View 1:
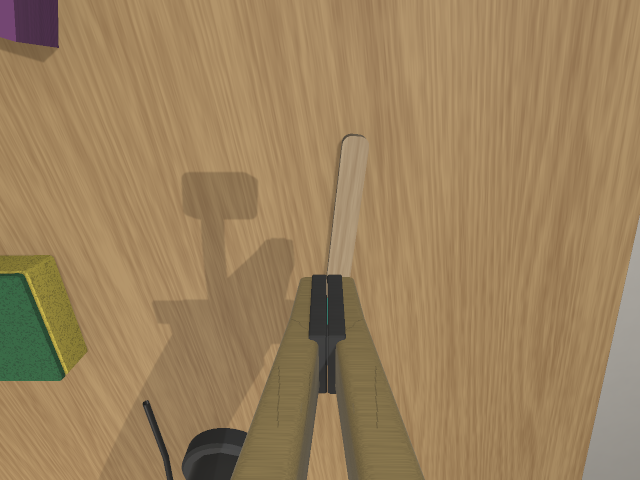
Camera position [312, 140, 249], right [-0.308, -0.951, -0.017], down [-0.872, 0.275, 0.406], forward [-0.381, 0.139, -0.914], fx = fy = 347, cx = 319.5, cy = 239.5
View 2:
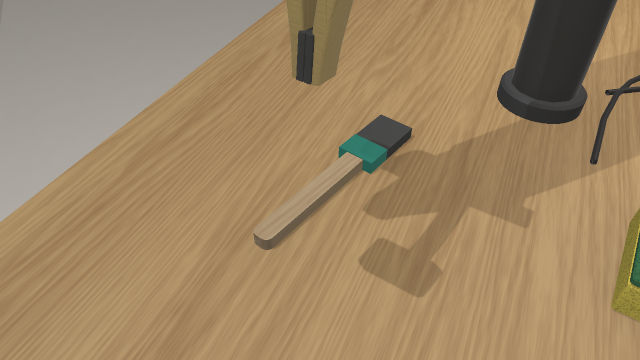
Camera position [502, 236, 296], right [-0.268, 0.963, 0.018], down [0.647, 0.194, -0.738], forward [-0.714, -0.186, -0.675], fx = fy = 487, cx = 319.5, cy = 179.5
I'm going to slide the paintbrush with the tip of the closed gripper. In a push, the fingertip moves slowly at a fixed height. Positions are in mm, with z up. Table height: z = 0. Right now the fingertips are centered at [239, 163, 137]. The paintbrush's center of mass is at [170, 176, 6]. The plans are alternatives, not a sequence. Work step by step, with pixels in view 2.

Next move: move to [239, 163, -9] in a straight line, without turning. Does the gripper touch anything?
Path of the gripper's tip: [314, 75] to [312, 229]
Height above the table: 137 mm to -9 mm
After 125 mm, a finger hits the paintbrush at [315, 201].
Answer: Yes

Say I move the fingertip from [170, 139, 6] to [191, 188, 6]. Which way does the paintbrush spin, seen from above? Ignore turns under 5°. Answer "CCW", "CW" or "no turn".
Center of mass: [347, 166]
Path: [308, 159] to [355, 184]
Looking along the push, its line passes 15 mm right of the center of mass.
Pushing on the right turns it counterclockwise.
Answer: CCW

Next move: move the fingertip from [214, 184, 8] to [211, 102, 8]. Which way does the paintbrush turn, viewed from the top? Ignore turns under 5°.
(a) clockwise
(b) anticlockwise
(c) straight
Center of mass: [347, 166]
Path: [344, 199] to [255, 178]
Looking along the push, its line passes 44 mm left of the center of mass.
Pushing on the left turns it clockwise.
Answer: a
